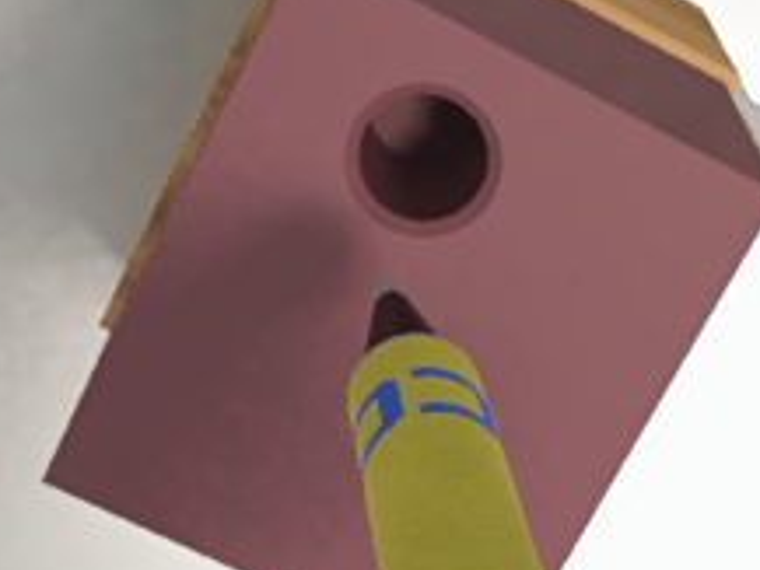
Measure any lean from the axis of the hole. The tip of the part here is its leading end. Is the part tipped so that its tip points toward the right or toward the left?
Its tip points toward the left.

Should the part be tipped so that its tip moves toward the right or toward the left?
Its tip should move toward the right.

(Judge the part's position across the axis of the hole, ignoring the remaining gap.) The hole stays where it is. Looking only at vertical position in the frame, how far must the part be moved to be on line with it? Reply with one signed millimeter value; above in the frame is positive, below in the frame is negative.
+8.9 mm

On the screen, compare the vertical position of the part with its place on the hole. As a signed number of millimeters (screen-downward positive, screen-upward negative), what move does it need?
-8.9 mm

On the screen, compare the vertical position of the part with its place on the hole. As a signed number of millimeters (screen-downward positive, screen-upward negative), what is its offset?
+8.9 mm

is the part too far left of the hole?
yes

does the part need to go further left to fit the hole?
no

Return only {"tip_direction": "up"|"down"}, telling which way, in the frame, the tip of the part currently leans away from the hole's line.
{"tip_direction": "up"}

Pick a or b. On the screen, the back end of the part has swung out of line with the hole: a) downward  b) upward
a
